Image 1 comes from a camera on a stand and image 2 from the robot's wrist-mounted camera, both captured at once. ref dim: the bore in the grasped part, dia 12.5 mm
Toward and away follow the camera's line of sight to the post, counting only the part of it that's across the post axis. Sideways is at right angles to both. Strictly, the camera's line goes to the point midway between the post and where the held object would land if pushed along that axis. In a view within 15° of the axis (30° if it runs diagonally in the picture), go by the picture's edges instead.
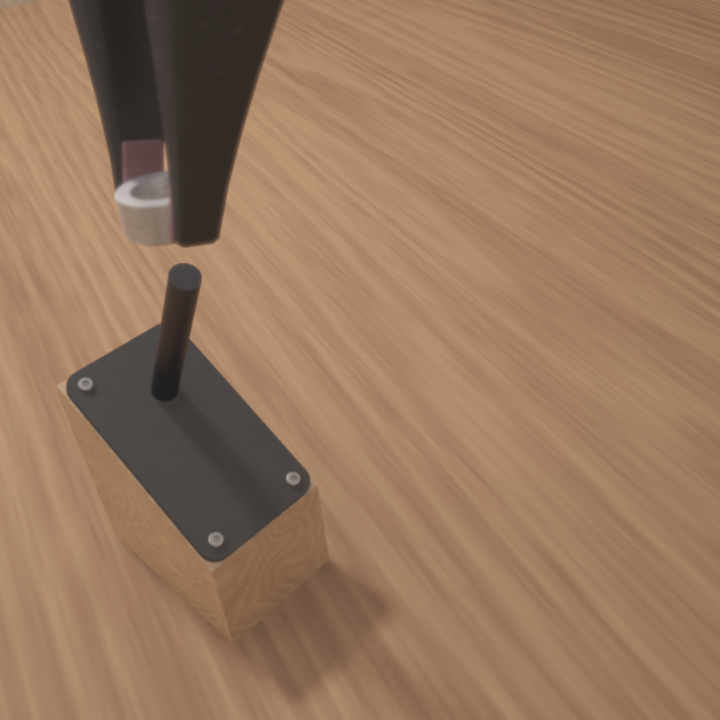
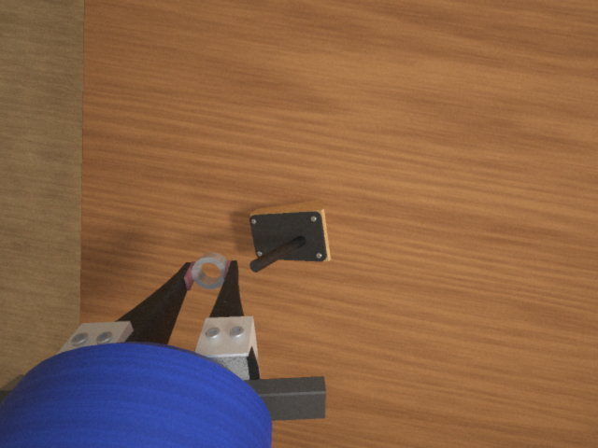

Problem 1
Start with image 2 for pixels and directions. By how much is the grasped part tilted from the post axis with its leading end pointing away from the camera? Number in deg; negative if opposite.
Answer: 29

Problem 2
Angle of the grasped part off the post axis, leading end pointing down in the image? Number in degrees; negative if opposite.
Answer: -15
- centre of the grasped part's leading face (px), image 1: [169, 226]
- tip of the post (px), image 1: [185, 276]
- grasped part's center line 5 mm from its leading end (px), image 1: [164, 204]
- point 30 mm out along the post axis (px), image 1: [200, 196]
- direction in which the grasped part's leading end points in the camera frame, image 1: [0.08, 0.83, 0.56]
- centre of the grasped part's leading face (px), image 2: [213, 267]
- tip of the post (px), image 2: [254, 266]
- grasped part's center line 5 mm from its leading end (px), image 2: [210, 270]
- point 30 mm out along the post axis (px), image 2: [220, 285]
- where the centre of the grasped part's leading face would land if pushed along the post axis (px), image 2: [248, 251]
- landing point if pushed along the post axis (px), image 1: [158, 305]

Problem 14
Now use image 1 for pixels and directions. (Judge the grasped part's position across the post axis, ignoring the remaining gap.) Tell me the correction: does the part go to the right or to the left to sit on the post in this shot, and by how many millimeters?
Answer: To the right, 5.2 millimeters

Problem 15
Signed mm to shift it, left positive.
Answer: -5.2 mm
